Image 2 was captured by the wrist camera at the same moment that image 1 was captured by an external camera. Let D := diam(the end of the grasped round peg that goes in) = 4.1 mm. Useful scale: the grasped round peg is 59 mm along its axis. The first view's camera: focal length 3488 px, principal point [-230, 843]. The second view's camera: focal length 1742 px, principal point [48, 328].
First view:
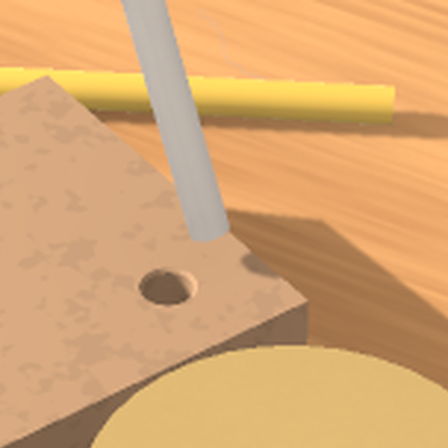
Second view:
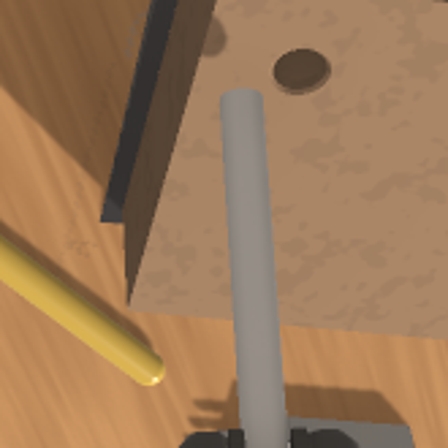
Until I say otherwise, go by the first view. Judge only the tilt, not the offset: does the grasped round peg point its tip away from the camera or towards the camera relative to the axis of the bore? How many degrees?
Towards, 14°
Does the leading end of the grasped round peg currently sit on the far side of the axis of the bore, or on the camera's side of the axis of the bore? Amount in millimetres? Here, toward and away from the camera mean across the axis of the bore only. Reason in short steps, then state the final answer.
The first view: tip at [210, 232], bore at [168, 286]
The second view: tip at [241, 98], bore at [300, 71]
Let g be the gap along the axis, d the offset away from the first view's camera, and s the offset to the right in the first view
s ≈ 4.2 mm
In the first view it looks 5.3 mm out along the axis: 0.77 g + 0.64 d = 5.3
In the second view it looks -5.8 mm across the axis (right is positive): -0.83 d - 0.56 s = -5.8
Solving: g = 3.4 mm, d = 4.2 mm
Answer: Far side, 4.2 mm
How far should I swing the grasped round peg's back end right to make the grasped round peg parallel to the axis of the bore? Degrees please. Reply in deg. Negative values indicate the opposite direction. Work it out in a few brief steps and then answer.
Tip at [210, 232]
20 mm back along its center line: [158, 53]
If it were straight, that would be at [210, 70]
The difference has a component of 51.8 px left
At about 10.32 px/mm, that's 51.8 / 10.32 = 5.0 mm
Its back end leans asin(5.0 / 20) = 14° that way, so its tip points right
Answer: 14
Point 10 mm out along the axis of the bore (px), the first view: [167, 208]
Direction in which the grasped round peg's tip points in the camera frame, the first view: [0.32, 0.80, 0.51]
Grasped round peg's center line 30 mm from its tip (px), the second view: [261, 402]
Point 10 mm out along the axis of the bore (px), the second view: [311, 145]
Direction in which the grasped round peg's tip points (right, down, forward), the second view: [-0.03, -0.94, 0.33]
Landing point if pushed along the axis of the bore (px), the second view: [238, 73]
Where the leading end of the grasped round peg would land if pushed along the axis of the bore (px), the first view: [210, 258]
